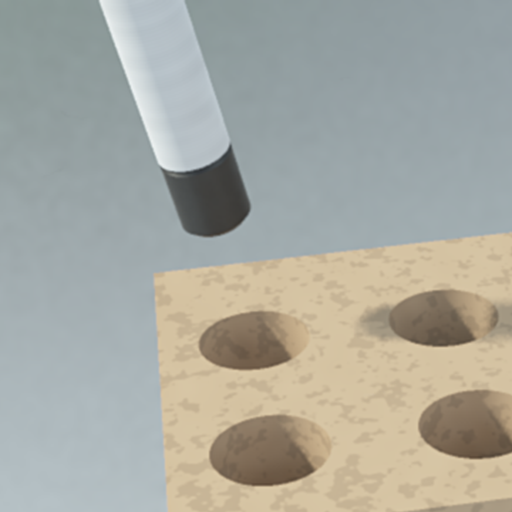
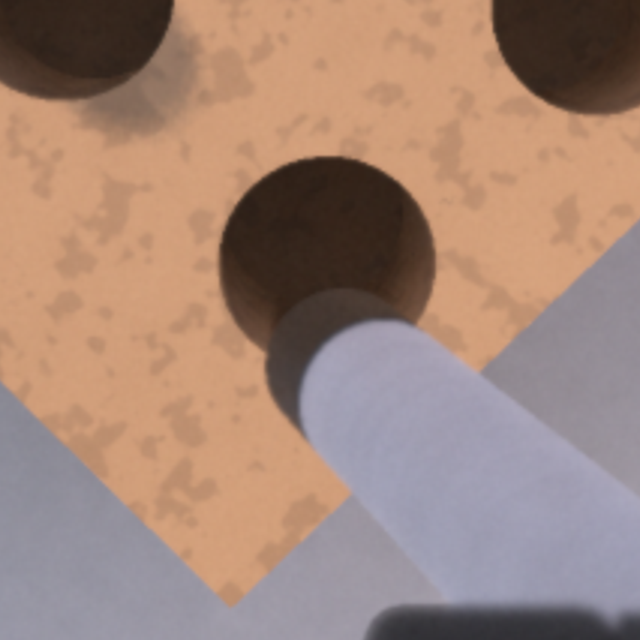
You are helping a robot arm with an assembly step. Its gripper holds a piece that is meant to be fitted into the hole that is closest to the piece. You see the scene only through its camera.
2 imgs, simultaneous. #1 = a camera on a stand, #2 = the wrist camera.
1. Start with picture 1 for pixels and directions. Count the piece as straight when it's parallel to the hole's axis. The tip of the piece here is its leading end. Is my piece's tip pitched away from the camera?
Yes.
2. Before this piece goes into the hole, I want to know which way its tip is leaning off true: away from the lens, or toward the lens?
Away from the lens
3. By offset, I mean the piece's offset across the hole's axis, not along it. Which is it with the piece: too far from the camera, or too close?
Too far from the camera, 3 mm.
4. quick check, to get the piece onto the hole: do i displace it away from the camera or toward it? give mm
toward the camera, 3 mm
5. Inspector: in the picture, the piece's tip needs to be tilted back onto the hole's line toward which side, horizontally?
Left
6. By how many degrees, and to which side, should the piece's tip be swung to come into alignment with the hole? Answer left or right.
10 degrees, left
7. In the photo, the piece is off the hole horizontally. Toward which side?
The left side
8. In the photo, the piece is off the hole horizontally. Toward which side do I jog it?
The right side
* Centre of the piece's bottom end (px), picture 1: [217, 219]
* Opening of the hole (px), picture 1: [254, 339]
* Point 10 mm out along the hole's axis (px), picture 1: [247, 283]
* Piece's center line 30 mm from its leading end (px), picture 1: [156, 43]
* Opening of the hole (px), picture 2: [327, 263]
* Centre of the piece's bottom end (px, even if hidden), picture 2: [336, 359]
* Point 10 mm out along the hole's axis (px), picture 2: [332, 279]
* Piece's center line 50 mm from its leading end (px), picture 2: [558, 566]
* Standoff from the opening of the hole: 20 mm
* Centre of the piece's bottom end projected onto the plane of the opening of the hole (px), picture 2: [327, 321]
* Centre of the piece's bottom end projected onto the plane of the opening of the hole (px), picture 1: [231, 331]
